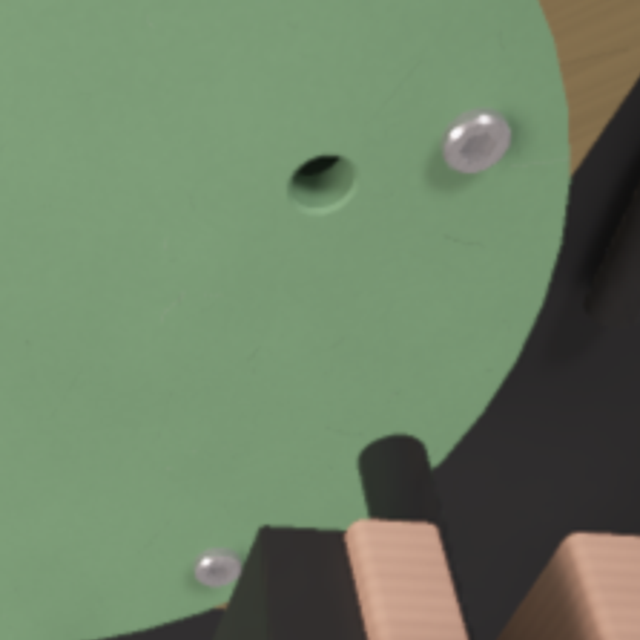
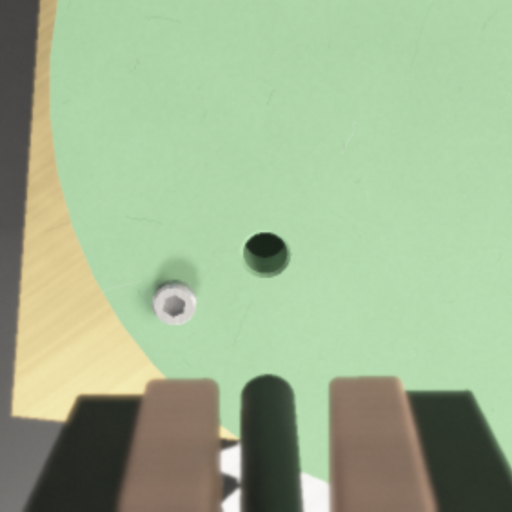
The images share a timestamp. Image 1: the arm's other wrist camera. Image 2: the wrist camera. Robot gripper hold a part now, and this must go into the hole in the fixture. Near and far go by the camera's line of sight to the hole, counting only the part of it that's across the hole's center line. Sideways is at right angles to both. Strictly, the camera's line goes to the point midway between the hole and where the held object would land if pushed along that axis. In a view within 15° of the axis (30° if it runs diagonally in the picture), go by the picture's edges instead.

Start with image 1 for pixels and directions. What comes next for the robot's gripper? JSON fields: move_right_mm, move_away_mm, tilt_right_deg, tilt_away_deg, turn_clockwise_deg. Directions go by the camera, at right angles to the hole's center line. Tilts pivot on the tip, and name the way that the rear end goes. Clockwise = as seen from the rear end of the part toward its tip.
{"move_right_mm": 0.0, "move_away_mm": -0.1, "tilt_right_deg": 1, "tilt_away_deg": 0, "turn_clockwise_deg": 0}
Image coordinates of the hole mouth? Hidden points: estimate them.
[323, 185]
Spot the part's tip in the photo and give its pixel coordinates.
[391, 458]
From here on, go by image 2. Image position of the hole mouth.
[265, 254]
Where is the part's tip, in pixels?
[267, 398]
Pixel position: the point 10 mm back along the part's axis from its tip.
[269, 462]
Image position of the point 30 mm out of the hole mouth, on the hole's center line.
[267, 377]
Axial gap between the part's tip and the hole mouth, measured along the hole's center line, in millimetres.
33.9 mm
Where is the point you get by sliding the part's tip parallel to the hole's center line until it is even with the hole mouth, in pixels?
[265, 253]
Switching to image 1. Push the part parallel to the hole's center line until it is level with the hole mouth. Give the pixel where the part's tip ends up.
[322, 185]
